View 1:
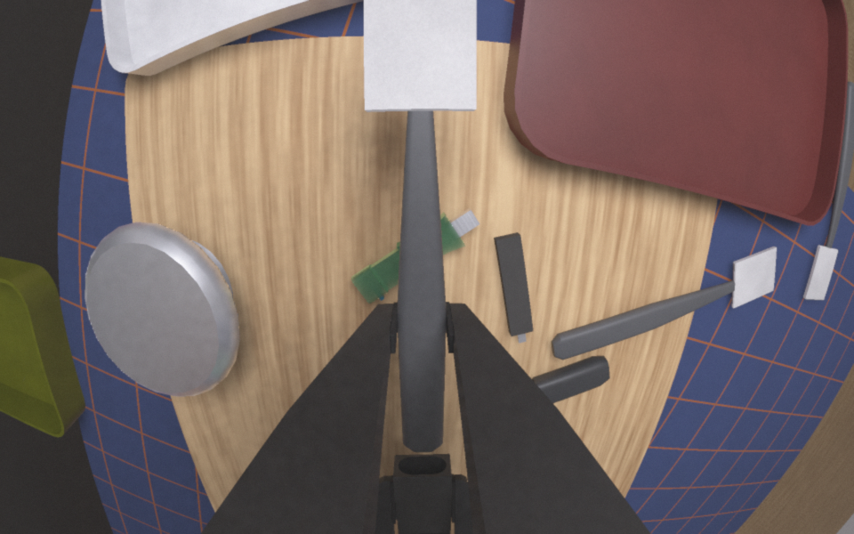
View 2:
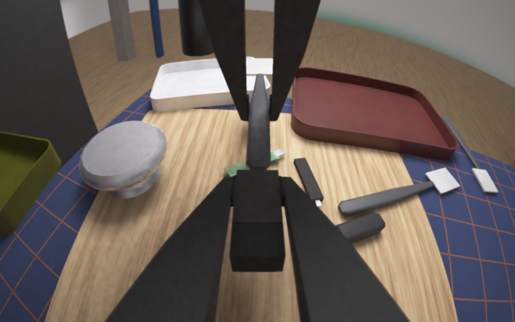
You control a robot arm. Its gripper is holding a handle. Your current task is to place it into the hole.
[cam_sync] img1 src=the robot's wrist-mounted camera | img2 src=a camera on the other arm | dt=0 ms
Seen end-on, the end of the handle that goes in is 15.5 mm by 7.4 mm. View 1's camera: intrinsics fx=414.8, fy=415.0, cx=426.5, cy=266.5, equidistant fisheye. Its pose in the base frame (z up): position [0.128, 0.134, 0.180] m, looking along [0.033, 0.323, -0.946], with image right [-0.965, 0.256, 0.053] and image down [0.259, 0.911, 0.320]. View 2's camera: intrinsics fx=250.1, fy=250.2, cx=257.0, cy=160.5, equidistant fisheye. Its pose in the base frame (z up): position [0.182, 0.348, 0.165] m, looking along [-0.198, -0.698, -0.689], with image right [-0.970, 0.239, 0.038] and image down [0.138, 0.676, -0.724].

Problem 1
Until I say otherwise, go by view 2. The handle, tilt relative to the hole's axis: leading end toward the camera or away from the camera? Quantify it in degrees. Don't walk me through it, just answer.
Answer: 7.0° away
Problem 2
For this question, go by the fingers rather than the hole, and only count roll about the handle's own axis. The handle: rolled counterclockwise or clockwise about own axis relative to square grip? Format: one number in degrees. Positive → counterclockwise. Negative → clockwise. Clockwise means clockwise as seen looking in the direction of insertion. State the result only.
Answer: 0.0
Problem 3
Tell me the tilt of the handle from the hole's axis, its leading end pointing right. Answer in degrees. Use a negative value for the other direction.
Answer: -0.9
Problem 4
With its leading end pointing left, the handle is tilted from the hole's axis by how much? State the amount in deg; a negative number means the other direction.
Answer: 0.9
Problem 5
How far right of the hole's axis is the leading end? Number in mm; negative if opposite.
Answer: 0.5
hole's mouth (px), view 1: (422, 465)
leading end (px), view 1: (423, 448)
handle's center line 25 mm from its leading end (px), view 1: (422, 400)
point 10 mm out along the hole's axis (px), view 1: (421, 446)
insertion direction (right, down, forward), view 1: [0.02, 0.97, 0.25]
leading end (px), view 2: (258, 169)
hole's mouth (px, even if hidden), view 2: (257, 179)
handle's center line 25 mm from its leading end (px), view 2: (258, 141)
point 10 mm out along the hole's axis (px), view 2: (257, 167)
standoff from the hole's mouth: 9.0 mm
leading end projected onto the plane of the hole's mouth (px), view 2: (258, 179)
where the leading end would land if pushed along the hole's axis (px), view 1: (423, 464)
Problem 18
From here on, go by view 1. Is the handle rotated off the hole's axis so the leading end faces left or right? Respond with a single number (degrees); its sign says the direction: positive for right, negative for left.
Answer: -0.8
